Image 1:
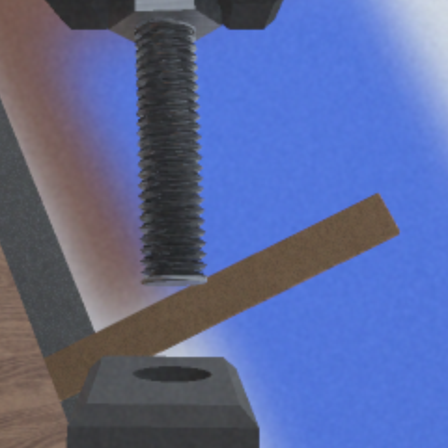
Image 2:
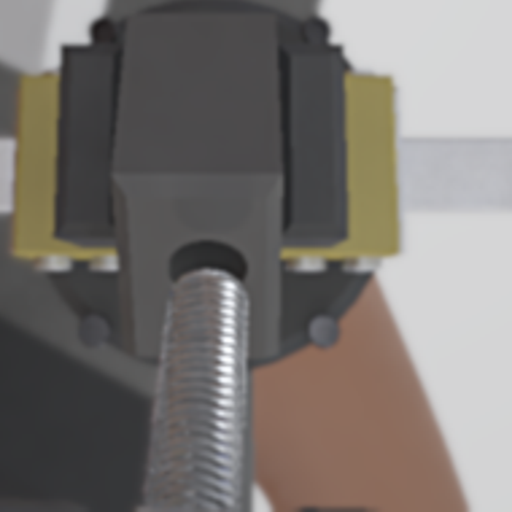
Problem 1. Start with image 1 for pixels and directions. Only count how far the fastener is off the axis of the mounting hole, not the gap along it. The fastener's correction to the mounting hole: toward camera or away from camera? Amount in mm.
Toward camera, 5 mm.
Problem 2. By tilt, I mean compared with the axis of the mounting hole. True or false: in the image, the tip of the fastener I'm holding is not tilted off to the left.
True
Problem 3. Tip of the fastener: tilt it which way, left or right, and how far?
2° to the left
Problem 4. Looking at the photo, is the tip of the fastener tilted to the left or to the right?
To the right.
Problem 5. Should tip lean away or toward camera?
away
